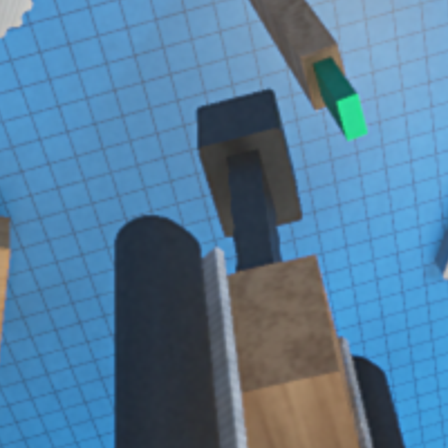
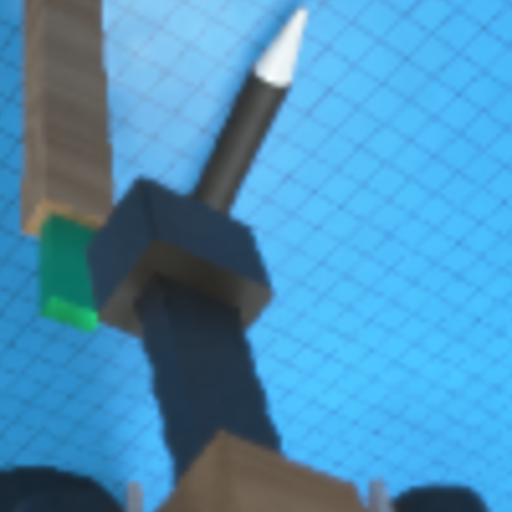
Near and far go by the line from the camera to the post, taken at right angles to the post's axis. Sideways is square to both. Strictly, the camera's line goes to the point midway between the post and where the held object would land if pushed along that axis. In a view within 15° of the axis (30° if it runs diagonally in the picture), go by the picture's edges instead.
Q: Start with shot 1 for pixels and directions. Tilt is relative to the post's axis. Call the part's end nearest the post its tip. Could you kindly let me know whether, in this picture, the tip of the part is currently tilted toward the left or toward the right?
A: The tip is tilted toward the right.
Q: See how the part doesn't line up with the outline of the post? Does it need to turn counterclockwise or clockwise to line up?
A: counterclockwise
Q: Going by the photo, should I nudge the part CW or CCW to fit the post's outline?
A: Nudge it 3° CCW.
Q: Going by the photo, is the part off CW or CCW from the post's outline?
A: It's off 3° CW.
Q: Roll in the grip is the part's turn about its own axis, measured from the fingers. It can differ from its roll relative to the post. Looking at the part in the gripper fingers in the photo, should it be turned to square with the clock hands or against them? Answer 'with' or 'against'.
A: against
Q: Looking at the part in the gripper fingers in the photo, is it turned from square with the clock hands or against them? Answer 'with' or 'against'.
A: with
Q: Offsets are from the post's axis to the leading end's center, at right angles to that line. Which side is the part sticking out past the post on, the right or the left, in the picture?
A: left
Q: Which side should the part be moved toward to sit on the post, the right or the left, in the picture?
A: right
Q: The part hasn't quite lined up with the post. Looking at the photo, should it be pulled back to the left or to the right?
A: It should be pulled back to the right.
